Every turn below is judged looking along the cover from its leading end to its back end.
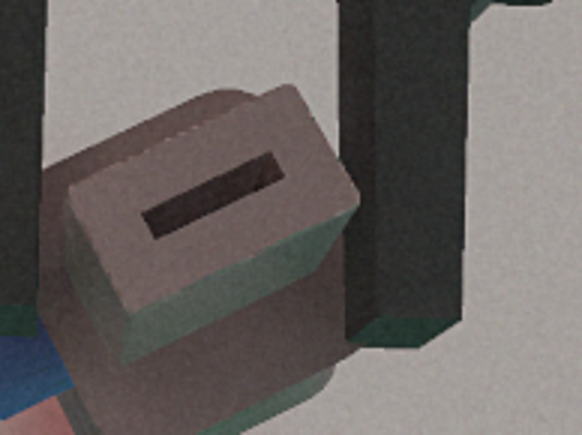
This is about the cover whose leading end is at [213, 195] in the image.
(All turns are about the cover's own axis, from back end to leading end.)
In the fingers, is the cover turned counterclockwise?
Yes
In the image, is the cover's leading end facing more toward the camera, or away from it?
Toward
